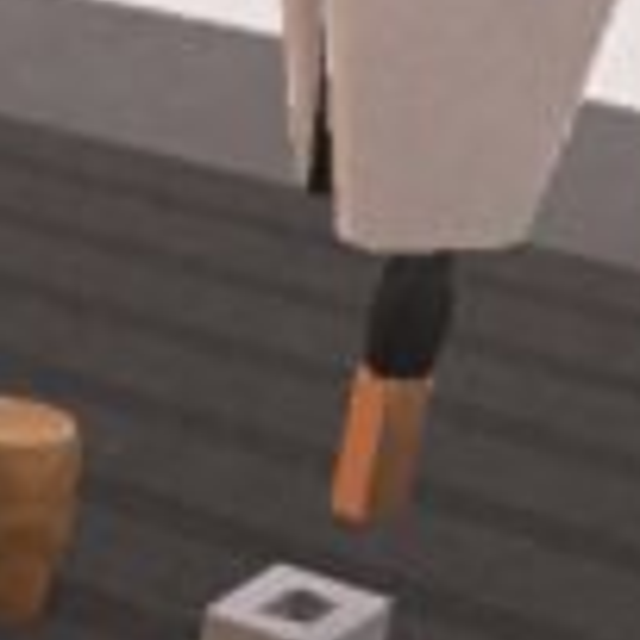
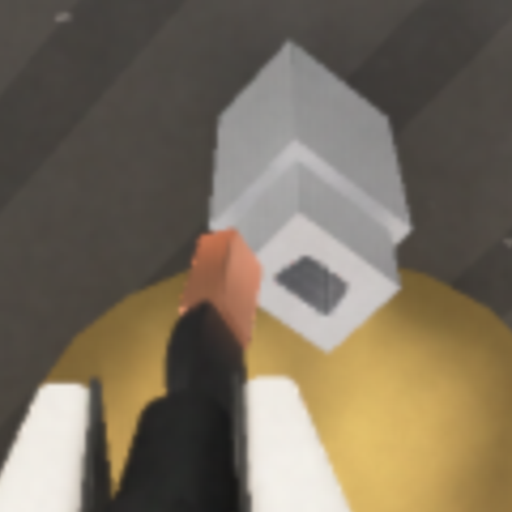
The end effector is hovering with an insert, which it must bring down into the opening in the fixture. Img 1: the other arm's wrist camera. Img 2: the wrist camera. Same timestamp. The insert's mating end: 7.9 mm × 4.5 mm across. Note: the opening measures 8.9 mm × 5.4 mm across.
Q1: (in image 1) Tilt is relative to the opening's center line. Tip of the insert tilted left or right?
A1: Left
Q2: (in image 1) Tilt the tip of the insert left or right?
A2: Right
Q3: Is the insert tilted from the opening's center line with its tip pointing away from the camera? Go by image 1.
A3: no
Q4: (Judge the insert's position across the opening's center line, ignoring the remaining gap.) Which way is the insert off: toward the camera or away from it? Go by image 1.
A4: Away from the camera, 11.7 mm.
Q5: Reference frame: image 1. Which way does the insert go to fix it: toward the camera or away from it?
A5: Toward the camera, 11.7 mm.
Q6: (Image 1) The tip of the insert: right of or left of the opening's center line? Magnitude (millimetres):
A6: right, 5.3 mm
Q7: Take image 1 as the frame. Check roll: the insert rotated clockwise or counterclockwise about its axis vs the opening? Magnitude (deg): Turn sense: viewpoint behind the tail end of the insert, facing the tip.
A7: clockwise, 18°
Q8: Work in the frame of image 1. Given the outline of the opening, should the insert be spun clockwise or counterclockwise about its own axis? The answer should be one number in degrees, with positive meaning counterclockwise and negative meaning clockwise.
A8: 18
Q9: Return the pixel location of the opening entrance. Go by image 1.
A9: [299, 605]
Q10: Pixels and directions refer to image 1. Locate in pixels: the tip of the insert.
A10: [368, 512]
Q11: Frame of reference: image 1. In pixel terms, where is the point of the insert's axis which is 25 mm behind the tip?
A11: [416, 288]
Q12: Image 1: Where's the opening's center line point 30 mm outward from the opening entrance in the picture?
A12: [344, 337]
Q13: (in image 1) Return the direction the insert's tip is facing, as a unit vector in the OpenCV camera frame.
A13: [-0.12, 0.94, 0.32]
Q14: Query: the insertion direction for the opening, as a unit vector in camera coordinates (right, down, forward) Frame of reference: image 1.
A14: [-0.05, 0.92, 0.40]
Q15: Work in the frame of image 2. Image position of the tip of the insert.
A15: [233, 256]
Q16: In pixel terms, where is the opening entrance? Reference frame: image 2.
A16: [314, 285]
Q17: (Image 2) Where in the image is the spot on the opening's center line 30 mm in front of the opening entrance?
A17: [323, 453]
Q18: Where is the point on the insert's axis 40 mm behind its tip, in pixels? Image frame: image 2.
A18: [179, 487]
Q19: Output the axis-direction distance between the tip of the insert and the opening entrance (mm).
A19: 6.9 mm
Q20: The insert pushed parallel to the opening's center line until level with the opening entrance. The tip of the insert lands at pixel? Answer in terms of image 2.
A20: [235, 224]
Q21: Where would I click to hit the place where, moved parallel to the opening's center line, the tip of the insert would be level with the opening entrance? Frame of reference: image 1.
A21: [357, 570]
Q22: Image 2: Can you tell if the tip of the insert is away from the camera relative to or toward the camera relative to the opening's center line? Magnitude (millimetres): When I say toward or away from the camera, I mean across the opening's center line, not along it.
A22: toward, 8.8 mm
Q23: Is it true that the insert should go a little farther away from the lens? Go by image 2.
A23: Yes
